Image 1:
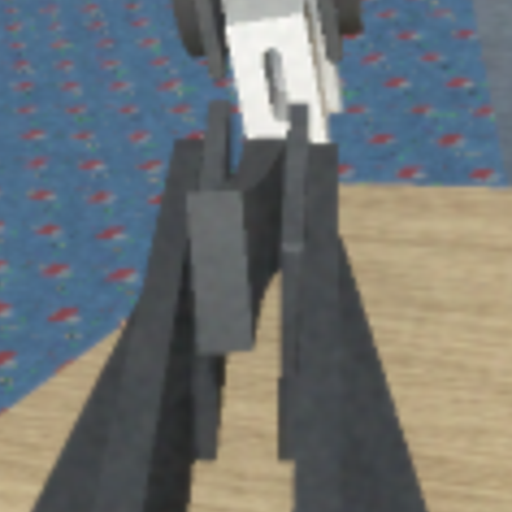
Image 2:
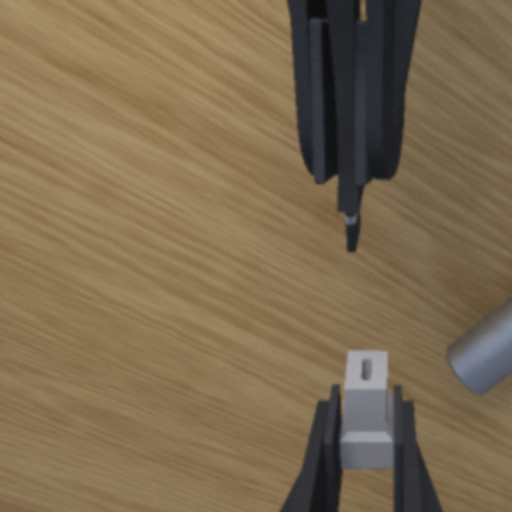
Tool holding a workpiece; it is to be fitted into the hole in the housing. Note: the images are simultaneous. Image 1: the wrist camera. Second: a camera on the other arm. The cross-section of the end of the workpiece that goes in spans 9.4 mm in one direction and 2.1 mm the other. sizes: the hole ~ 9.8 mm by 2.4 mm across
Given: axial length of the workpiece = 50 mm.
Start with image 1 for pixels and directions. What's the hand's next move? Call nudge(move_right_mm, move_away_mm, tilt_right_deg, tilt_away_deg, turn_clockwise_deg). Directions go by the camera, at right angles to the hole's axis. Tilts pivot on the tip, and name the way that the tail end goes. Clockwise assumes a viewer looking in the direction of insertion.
nudge(-1.7, 0.9, 5, 15, -4)
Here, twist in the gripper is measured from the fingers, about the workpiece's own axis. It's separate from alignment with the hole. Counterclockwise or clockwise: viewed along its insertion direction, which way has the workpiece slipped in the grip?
It has slipped counterclockwise in the grip.
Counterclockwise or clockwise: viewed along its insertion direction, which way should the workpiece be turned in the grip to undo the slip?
It should be turned clockwise in the grip.
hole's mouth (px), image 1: (276, 85)
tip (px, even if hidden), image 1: (282, 185)
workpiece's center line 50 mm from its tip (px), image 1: (220, 271)
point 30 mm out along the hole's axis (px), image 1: (266, 184)
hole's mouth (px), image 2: (366, 369)
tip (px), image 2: (353, 239)
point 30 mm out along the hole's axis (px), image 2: (363, 247)
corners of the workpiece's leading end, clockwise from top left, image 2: (351, 225), (361, 226), (356, 253), (346, 252)
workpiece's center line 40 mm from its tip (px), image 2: (346, 38)
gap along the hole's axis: 0.0321 m
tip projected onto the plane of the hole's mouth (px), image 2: (358, 370)
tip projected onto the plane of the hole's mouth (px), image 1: (291, 80)
